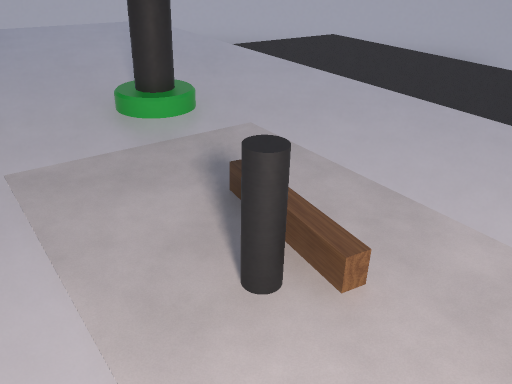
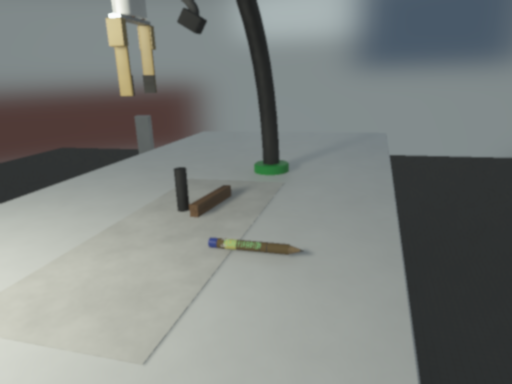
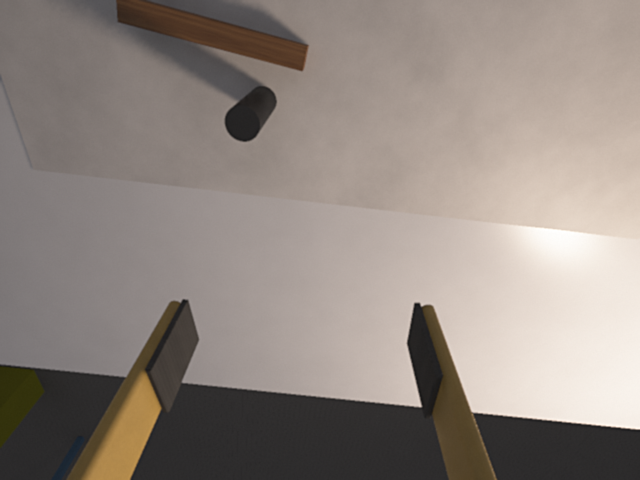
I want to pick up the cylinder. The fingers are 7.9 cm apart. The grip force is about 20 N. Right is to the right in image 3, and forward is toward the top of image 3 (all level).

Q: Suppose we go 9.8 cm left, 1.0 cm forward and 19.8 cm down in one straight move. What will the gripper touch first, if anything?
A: Nothing
